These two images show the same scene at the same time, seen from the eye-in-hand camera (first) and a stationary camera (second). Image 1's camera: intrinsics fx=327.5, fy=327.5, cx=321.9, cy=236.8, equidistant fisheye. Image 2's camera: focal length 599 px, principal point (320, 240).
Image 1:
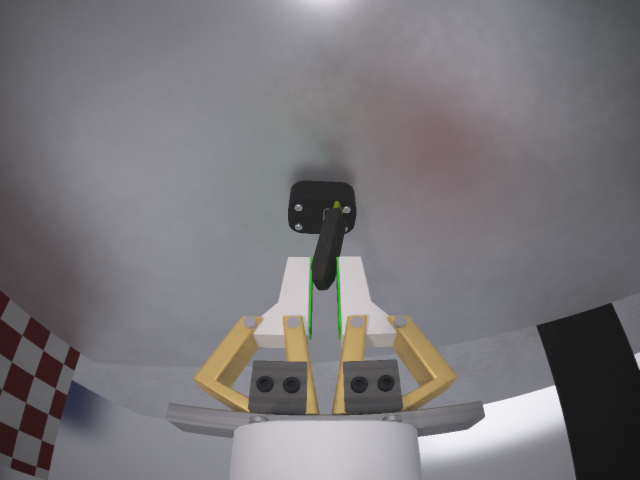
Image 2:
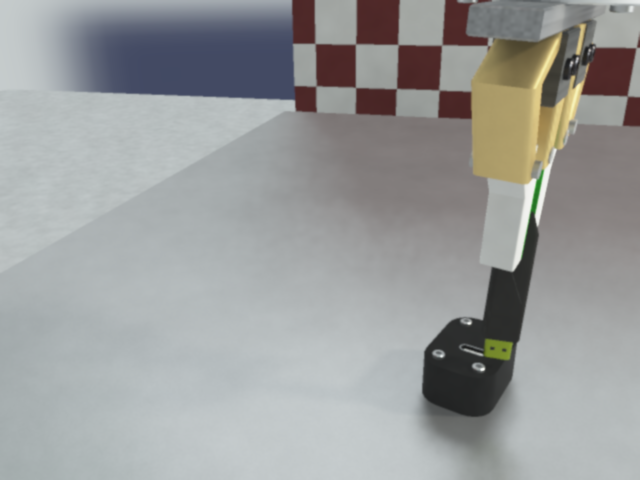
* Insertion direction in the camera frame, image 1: [0.00, -0.72, 0.69]
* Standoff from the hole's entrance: 3.5 mm
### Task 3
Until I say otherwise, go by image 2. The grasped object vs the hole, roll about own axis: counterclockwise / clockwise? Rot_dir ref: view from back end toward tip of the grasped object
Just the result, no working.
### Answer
Counterclockwise
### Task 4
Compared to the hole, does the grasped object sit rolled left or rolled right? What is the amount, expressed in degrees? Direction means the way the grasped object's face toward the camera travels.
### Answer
Right, 24°
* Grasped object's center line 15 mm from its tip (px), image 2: (503, 313)
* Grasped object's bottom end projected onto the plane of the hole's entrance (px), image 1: (338, 202)
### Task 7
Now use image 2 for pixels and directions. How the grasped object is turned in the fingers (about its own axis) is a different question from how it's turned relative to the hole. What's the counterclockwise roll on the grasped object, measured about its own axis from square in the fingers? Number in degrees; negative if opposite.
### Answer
21
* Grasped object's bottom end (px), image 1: (338, 207)
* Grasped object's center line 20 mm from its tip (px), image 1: (332, 235)
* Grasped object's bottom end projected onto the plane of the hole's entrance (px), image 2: (495, 366)
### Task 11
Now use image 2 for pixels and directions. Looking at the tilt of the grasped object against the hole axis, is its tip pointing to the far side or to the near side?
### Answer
Near side
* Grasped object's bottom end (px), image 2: (496, 357)
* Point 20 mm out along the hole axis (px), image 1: (327, 244)
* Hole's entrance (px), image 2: (473, 350)
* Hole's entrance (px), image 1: (327, 215)
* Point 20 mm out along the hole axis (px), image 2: (479, 297)
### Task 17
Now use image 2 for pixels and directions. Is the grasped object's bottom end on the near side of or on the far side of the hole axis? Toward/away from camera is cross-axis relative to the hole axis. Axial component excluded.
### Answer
Near side
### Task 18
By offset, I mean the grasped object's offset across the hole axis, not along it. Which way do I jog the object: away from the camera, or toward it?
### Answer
away
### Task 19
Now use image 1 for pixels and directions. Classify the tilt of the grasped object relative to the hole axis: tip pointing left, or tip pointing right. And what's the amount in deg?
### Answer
Right, 11°
